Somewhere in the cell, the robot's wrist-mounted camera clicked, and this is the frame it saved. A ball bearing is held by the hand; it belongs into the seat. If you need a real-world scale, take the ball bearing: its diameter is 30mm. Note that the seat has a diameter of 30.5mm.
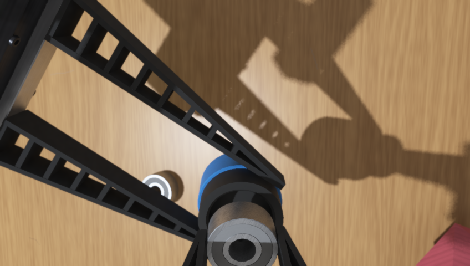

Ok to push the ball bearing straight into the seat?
Yes. It's lined up and straight, so guide it straight in.
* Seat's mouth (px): (240, 220)
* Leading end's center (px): (241, 230)
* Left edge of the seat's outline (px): (208, 222)
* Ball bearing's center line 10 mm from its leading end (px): (241, 244)
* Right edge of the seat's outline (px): (273, 219)
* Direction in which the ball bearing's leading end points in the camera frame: [-0.01, -0.32, 0.95]
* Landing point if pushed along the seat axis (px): (240, 220)
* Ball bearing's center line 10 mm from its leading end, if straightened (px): (241, 244)
